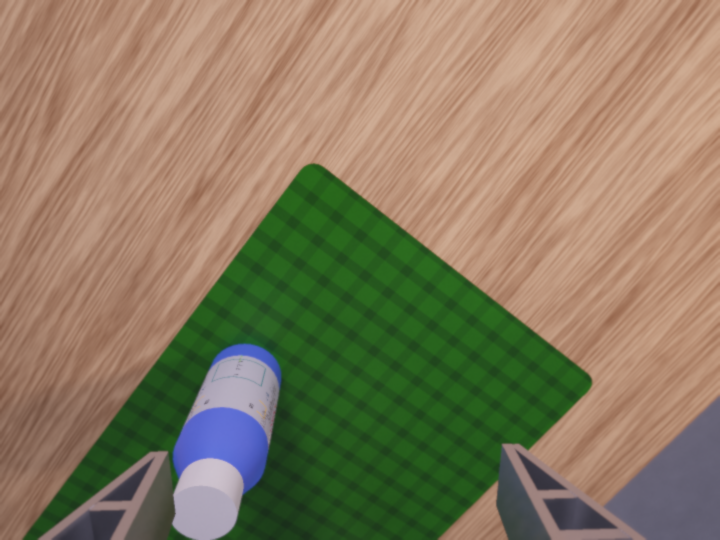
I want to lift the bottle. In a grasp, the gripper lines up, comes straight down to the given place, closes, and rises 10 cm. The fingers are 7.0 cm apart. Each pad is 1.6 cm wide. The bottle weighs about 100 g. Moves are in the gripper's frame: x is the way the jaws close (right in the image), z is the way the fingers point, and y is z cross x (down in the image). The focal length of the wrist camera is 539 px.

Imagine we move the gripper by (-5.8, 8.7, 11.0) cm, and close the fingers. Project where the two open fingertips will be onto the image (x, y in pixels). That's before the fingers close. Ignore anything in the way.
(131, 477) and (287, 474)

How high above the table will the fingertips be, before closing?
9.1 cm

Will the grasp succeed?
Yes

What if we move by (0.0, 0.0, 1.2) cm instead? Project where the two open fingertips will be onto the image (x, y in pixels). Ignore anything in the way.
(186, 448) and (484, 442)

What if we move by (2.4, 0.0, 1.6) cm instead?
(292, 434) and (575, 428)

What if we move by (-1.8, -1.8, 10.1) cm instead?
(195, 259) and (380, 258)

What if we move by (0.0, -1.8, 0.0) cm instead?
(163, 410) and (506, 404)
